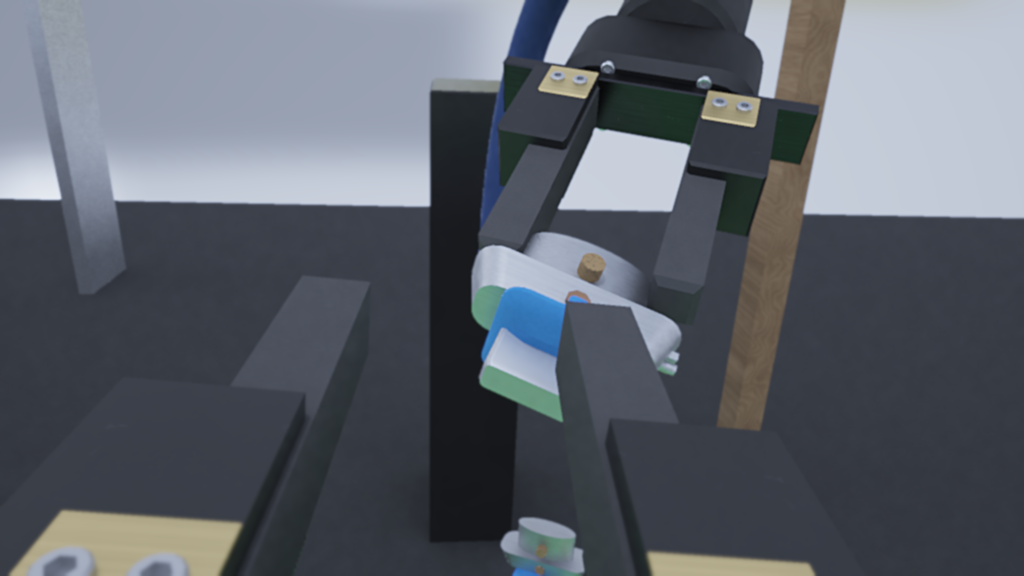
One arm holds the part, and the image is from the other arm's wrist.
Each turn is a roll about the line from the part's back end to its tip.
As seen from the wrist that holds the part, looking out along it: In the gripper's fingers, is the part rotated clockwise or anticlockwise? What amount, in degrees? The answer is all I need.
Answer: anticlockwise, 14 deg

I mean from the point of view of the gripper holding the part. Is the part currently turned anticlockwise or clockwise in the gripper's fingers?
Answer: anticlockwise

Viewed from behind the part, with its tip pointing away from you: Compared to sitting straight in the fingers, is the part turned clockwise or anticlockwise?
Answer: anticlockwise

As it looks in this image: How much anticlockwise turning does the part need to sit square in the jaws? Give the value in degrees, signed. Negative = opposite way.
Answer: 14
